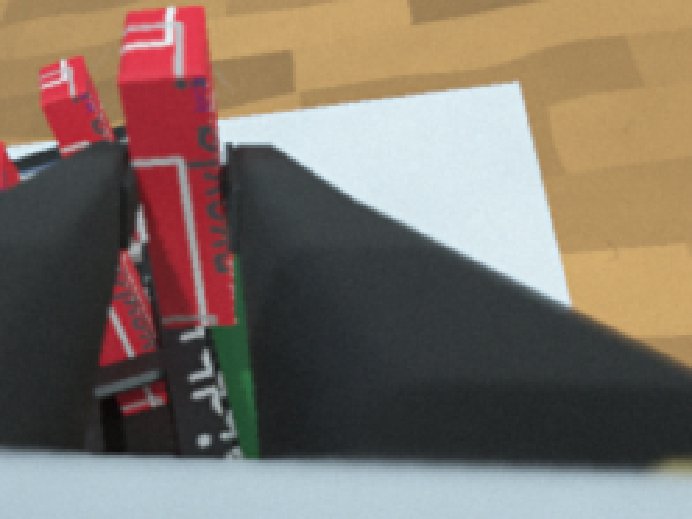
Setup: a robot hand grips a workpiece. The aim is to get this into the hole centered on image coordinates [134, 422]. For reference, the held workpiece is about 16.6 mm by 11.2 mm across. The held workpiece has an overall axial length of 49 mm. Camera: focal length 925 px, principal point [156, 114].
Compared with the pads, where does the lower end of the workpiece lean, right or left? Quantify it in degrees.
7° right

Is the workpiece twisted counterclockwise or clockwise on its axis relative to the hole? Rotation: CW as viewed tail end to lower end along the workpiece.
clockwise

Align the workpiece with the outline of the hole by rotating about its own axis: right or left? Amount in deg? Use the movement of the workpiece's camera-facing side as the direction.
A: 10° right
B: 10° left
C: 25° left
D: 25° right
A

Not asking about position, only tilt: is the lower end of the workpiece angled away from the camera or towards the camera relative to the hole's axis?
away

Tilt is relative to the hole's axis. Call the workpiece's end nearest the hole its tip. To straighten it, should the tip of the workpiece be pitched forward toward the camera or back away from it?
The tip should be pitched forward toward the camera.

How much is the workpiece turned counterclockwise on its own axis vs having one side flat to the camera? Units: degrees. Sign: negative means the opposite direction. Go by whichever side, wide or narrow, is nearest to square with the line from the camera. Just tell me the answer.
-6
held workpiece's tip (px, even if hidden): [199, 290]
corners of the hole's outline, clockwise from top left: [96, 393], [161, 373], [175, 455], [104, 476]
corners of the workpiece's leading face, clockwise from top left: [172, 258], [227, 255], [229, 323], [170, 327]
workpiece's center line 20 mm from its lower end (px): [186, 198]
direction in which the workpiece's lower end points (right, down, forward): [0.13, 0.80, 0.59]
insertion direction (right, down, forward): [0.28, 0.79, 0.55]
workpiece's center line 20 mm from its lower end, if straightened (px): [166, 199]
